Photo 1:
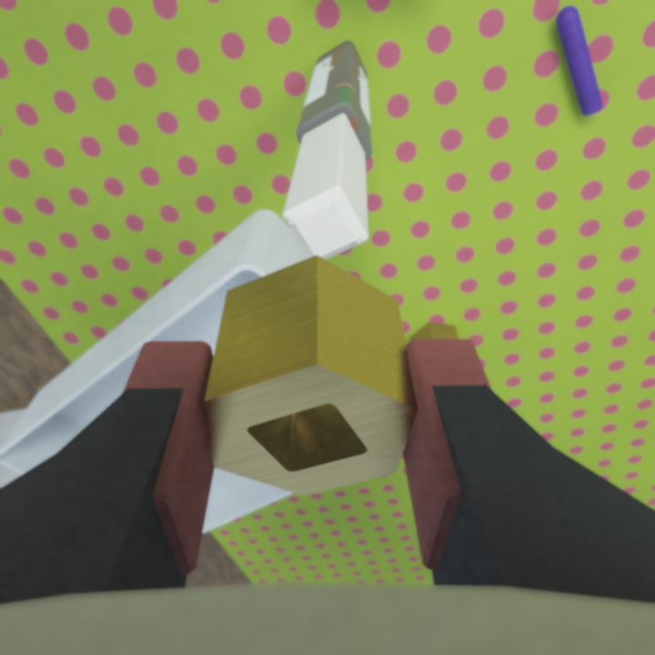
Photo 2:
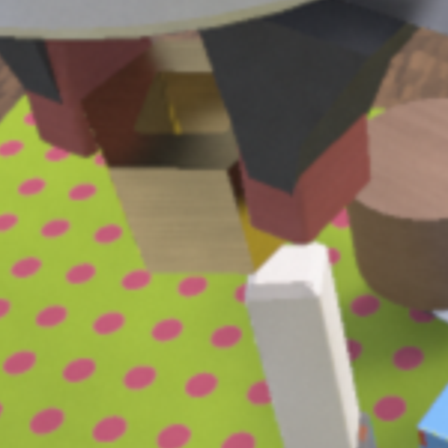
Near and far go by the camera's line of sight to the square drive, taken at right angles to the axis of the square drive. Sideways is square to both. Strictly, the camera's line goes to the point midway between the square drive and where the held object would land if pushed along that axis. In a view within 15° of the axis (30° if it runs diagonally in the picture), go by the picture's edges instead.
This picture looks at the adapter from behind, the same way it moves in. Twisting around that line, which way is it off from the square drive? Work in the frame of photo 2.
Clockwise.
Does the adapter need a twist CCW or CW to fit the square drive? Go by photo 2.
It needs a 4° twist CCW.
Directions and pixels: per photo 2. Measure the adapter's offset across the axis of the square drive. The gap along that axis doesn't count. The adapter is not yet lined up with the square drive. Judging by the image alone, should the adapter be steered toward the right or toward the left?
Toward the right
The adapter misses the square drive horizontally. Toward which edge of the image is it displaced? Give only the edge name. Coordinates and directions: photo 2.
left
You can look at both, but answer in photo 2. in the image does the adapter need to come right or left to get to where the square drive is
right
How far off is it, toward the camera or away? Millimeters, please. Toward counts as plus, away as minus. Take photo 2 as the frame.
+5 mm
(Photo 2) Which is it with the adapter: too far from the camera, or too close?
Too close to the camera, 5 mm.
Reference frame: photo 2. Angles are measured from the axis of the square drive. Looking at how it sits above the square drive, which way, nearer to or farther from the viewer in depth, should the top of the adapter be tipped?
Away from the viewer
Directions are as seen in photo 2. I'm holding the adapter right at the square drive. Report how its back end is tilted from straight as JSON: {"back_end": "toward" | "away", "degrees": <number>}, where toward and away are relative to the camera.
{"back_end": "toward", "degrees": 6}
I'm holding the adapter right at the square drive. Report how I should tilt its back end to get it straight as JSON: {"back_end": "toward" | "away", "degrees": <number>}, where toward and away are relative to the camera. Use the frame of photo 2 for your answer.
{"back_end": "away", "degrees": 6}
